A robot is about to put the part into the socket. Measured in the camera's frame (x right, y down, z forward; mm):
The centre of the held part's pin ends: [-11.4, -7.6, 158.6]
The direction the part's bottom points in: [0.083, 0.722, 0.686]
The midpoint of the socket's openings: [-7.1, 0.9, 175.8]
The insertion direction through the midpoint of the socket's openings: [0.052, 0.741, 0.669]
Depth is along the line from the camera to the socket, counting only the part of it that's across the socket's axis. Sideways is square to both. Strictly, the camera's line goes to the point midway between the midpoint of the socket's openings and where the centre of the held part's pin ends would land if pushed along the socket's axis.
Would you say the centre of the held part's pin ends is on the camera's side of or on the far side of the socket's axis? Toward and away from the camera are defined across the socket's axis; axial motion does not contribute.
camera's side
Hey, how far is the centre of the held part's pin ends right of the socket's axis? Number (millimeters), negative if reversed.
-4.2
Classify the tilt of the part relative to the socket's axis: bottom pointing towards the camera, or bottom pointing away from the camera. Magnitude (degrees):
away, 1 deg
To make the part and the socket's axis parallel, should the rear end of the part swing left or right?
right
